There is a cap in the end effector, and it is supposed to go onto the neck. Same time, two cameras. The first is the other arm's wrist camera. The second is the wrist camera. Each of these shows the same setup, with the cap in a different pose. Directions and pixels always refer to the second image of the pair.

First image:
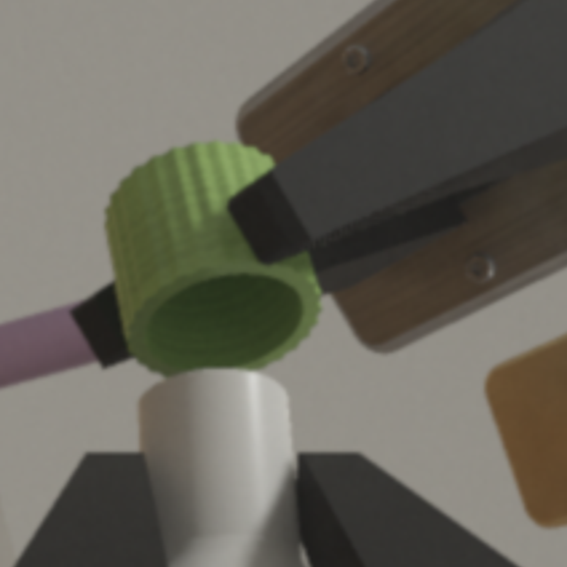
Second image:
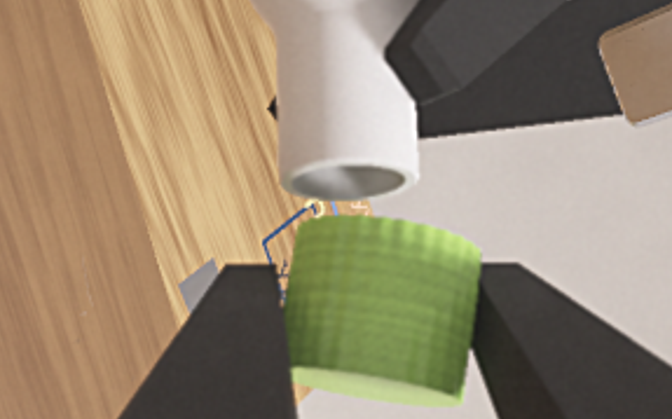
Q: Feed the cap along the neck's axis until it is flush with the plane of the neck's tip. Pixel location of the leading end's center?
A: (385, 187)

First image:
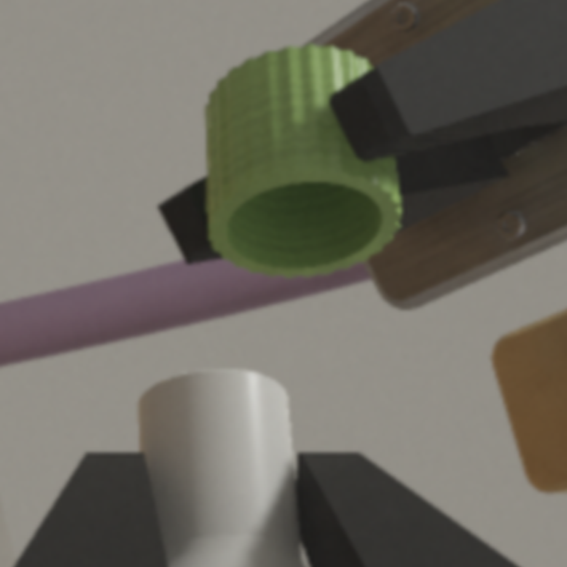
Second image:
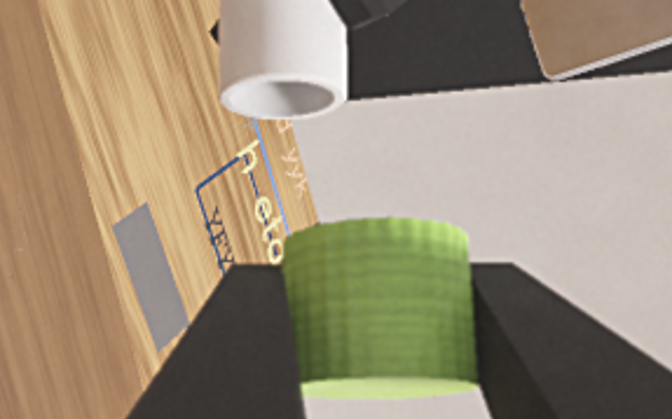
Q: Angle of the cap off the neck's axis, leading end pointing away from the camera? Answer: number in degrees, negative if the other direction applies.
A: 2
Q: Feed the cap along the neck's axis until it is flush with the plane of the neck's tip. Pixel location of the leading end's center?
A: (369, 82)

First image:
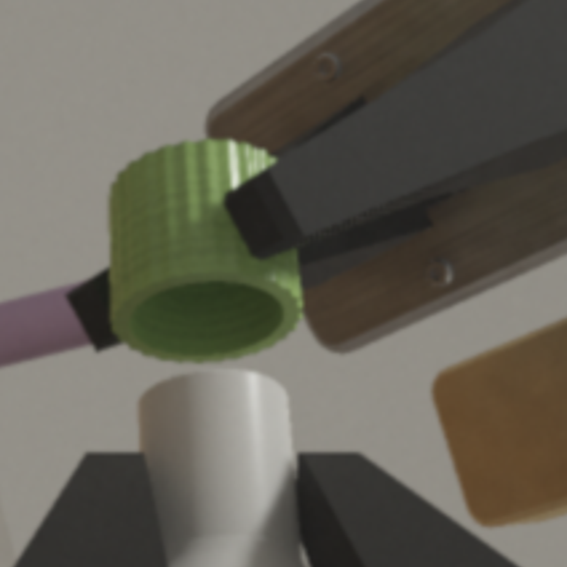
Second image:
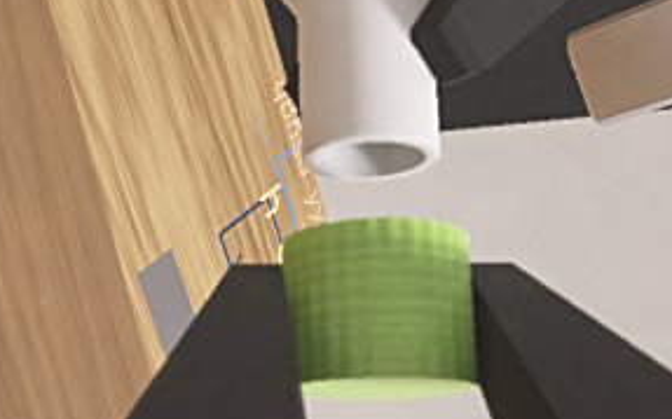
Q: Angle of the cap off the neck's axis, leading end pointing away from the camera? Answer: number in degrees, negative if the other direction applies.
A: 0
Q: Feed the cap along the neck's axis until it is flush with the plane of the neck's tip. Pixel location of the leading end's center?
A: (370, 160)
